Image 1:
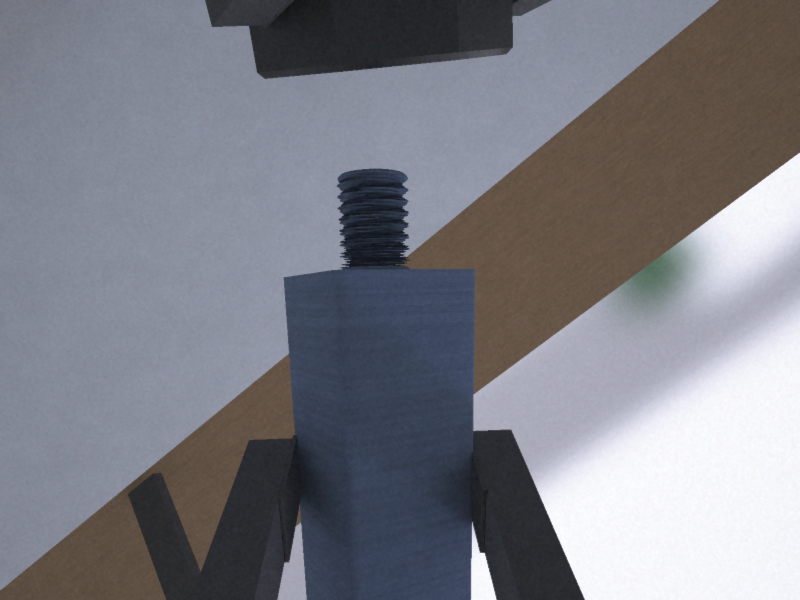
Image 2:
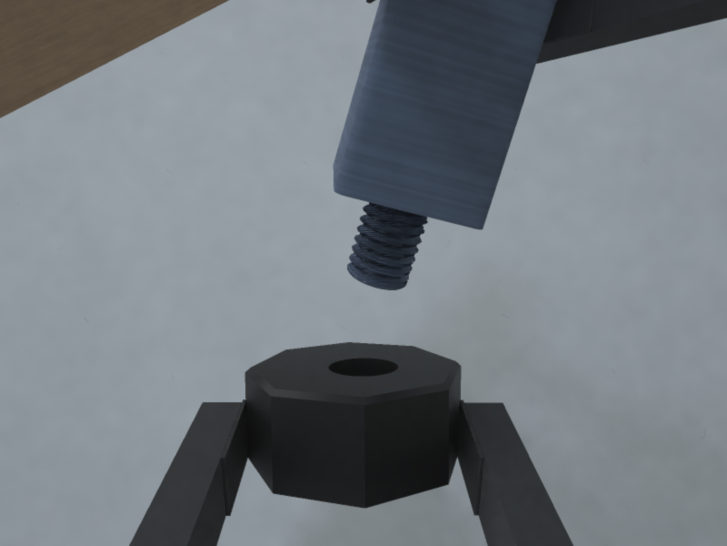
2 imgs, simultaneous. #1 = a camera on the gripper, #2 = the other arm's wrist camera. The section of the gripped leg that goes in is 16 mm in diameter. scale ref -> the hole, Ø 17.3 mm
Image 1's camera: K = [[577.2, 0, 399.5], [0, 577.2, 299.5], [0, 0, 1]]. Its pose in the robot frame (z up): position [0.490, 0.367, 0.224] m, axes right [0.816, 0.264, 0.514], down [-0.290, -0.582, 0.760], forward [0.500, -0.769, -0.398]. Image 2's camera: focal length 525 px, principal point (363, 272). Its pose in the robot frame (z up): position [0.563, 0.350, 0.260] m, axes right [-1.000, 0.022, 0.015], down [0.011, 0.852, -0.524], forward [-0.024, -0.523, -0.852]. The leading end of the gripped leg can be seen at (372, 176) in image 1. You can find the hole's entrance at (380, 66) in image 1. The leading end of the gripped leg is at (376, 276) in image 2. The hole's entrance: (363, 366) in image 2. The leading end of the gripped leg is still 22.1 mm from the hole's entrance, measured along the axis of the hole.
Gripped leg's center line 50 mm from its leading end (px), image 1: (379, 401)
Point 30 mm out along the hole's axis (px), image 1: (394, 208)
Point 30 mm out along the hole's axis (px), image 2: (362, 245)
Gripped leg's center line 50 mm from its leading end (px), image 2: (439, 67)
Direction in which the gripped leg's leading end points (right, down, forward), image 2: [-0.26, 0.90, 0.35]
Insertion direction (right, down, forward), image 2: [0.01, 1.00, 0.08]
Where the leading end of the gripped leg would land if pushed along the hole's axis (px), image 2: (377, 364)
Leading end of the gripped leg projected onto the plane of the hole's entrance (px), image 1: (360, 68)
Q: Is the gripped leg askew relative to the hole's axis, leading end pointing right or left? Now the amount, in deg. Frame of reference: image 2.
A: Left, 16°
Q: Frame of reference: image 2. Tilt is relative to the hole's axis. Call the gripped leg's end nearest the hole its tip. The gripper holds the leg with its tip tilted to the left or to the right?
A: The tip is tilted to the left.
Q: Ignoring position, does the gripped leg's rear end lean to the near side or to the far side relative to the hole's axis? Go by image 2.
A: Near side
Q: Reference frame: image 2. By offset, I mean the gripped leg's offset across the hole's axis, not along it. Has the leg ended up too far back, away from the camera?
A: Yes
